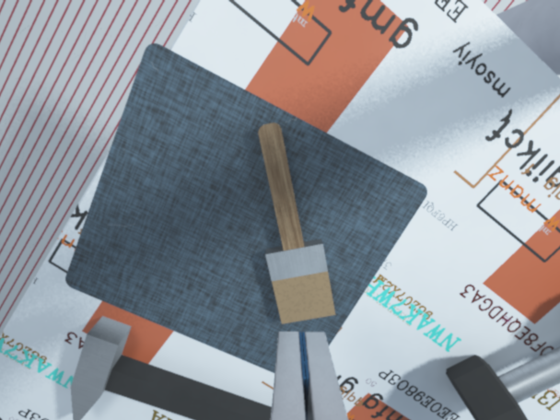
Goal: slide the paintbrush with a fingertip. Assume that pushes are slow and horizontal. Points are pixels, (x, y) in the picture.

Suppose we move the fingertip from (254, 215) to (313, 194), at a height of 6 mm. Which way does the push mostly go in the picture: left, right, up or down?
right

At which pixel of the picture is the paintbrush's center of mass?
(294, 248)

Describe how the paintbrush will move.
It slides, and turns clockwise by about 30° (seen from above).
